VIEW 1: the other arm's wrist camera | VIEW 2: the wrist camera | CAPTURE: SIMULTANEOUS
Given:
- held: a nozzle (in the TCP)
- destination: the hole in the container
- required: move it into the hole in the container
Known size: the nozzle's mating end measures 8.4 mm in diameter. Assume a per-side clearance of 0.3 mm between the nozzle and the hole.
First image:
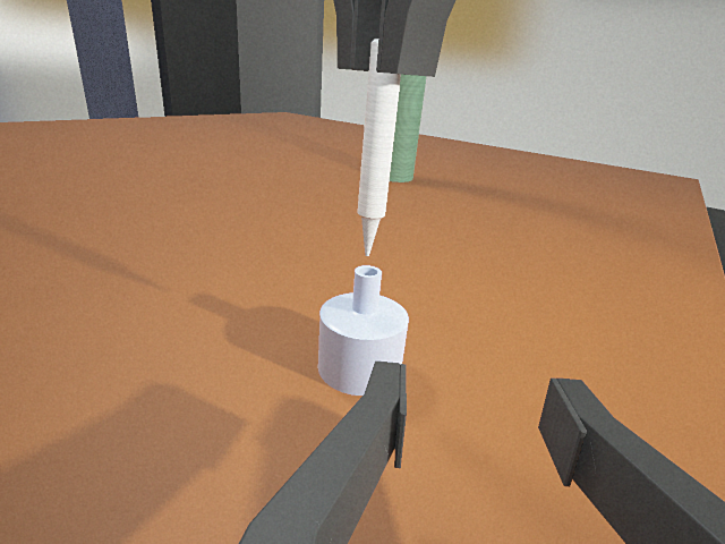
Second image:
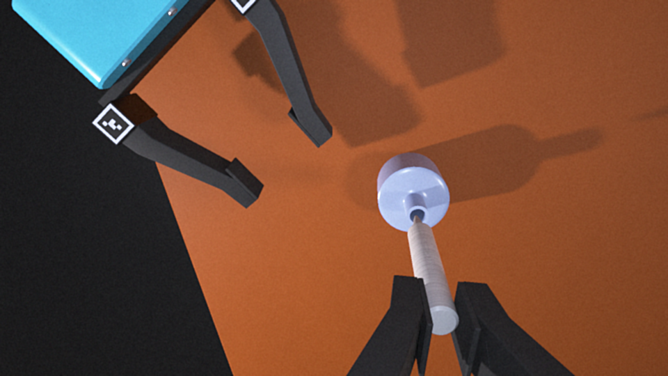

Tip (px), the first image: [367, 255]
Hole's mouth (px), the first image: [368, 271]
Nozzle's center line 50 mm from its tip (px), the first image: [378, 138]
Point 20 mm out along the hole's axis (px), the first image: [372, 230]
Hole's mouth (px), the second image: [417, 216]
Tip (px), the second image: [416, 216]
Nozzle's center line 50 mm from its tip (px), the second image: [427, 267]
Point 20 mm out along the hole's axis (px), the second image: [422, 232]
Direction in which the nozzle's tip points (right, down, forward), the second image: [0.10, -0.35, 0.93]
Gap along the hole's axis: 9.9 mm
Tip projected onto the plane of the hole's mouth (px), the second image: [414, 209]
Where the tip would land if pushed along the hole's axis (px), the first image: [365, 275]

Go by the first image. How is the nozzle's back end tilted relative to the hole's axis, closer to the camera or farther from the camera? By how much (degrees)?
0 deg

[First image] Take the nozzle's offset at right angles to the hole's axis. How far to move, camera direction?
4.6 mm away from the camera.

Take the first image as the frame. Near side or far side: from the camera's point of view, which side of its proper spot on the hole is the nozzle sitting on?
Near side

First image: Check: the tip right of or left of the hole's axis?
Left

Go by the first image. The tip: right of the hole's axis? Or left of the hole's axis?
Left

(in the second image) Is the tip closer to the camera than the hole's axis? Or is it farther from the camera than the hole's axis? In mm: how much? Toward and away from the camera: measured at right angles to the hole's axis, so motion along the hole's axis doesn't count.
Closer, 4.6 mm

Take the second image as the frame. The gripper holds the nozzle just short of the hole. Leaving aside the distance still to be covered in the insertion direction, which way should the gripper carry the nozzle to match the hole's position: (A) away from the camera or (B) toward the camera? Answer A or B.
A
